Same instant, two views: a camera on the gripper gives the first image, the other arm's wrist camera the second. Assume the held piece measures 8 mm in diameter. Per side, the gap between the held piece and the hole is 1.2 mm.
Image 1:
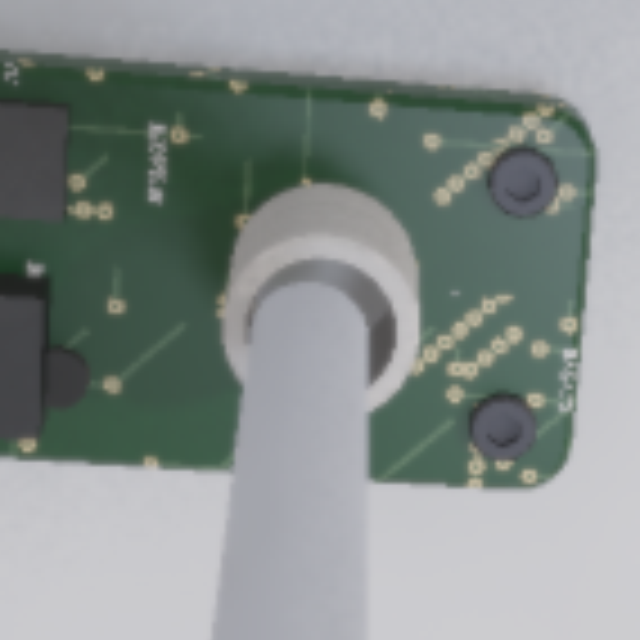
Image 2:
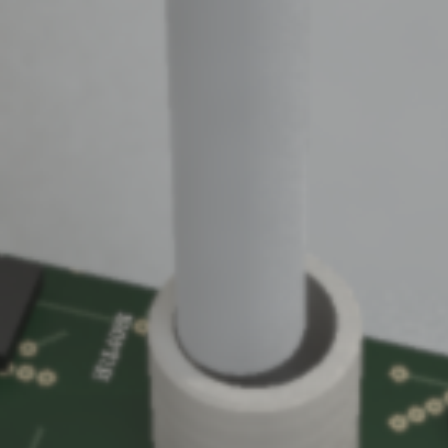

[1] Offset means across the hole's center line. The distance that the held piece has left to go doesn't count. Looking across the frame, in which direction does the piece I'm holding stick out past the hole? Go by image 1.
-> To the left.

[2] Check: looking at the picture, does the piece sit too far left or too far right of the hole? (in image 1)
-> Too far left
